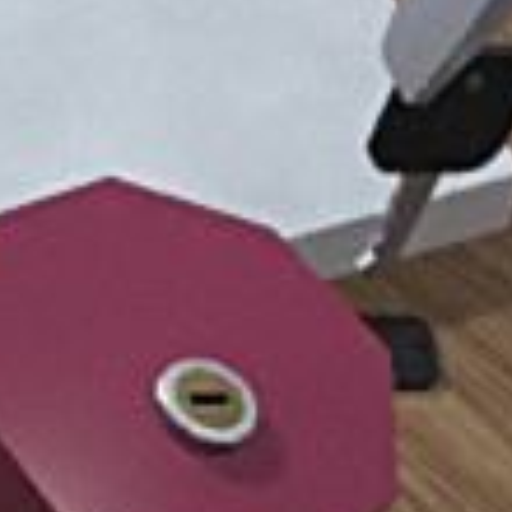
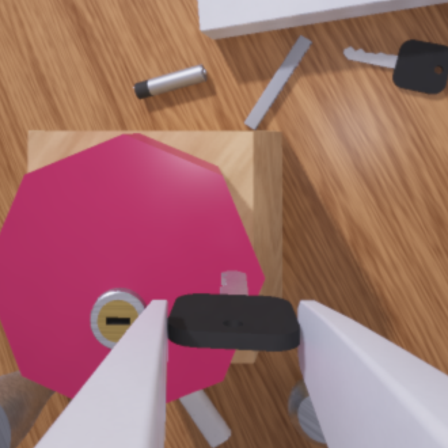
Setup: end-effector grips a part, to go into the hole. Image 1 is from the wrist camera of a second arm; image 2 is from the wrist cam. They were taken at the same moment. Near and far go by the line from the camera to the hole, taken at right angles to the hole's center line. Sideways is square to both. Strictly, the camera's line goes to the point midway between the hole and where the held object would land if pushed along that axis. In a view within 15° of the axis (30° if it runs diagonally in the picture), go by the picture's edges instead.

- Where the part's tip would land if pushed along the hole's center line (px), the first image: (340, 316)
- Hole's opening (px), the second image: (118, 321)
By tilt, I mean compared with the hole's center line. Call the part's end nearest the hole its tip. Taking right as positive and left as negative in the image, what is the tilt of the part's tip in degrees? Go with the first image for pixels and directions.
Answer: 4.6°
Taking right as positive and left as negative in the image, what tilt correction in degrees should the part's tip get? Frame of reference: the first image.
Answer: -4.6°
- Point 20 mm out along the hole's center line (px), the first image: (254, 325)
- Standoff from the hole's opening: 11 mm
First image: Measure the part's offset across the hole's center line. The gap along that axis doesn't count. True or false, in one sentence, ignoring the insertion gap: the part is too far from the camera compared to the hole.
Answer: True, it is too far from the camera.
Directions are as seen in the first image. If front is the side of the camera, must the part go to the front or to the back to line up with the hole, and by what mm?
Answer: To the front, 38 mm.
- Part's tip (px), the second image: (232, 274)
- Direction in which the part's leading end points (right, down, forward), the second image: [0.11, 0.08, 0.99]
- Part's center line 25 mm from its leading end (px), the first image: (419, 176)
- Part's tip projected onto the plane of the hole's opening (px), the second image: (230, 263)
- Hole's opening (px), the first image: (209, 398)
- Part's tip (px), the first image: (366, 276)
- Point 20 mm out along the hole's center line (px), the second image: (106, 348)
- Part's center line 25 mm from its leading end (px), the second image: (232, 298)
